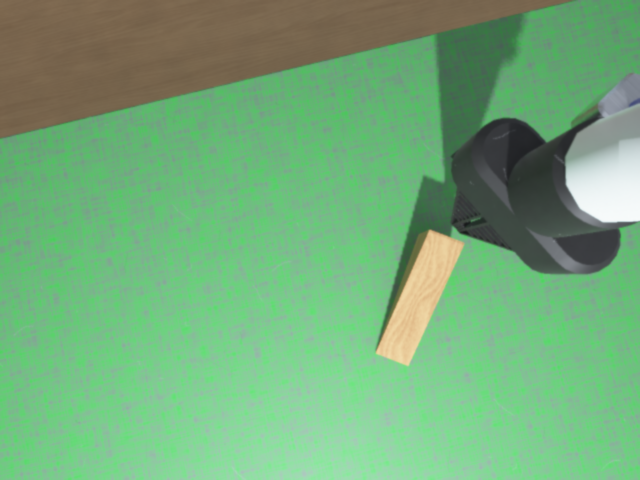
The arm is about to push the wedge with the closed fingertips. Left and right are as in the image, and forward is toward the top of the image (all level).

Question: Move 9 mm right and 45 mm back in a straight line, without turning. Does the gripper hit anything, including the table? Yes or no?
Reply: Yes
